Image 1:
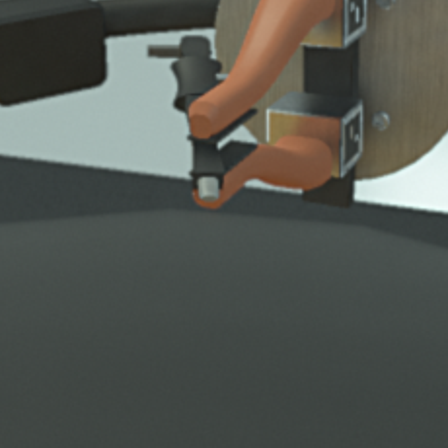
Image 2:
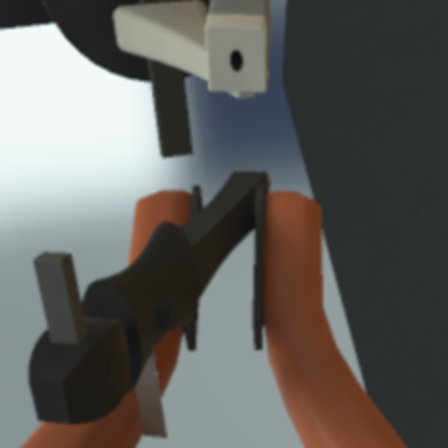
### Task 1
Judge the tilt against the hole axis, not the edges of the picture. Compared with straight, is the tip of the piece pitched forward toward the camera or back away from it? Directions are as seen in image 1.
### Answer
The tip is pitched back away from the camera.
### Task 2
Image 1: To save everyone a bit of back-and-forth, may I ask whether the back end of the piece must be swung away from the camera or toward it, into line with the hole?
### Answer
Away
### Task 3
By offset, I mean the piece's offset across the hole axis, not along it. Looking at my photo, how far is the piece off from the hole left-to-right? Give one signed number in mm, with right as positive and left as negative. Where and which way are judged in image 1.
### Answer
-3.5 mm
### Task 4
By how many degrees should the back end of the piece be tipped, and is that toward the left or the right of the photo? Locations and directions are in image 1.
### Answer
15°, toward the right.
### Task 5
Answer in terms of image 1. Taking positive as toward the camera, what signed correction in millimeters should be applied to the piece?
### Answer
+8.9 mm
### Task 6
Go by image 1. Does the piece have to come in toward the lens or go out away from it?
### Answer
in
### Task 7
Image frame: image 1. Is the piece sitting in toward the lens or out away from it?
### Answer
out
